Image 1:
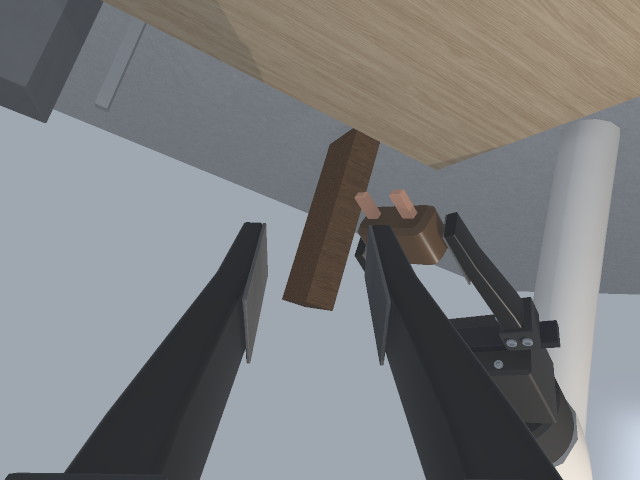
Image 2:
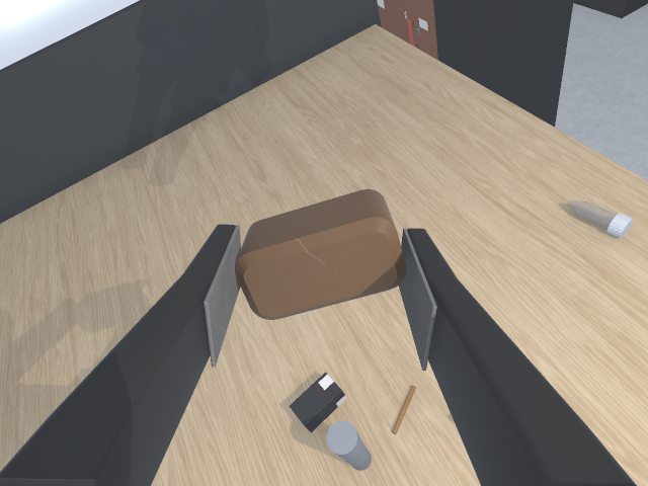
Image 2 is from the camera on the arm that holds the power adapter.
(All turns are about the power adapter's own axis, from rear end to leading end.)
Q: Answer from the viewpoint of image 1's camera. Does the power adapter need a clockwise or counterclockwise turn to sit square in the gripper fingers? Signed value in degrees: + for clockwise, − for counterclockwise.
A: -19
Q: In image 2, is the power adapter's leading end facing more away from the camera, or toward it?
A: Away
